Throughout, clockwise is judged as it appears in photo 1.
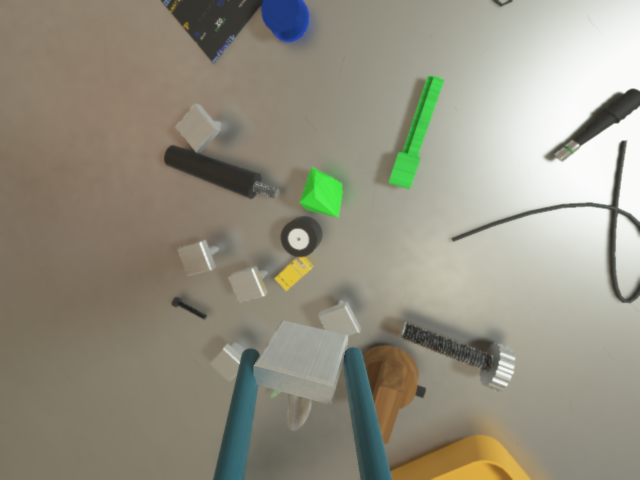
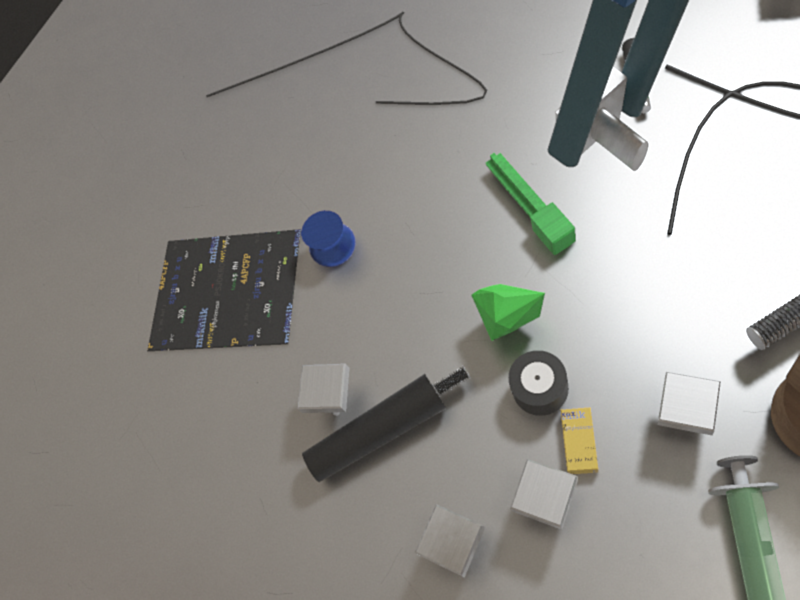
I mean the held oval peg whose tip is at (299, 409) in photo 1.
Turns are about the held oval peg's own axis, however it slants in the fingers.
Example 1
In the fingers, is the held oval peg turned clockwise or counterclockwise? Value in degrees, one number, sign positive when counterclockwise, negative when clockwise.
-17
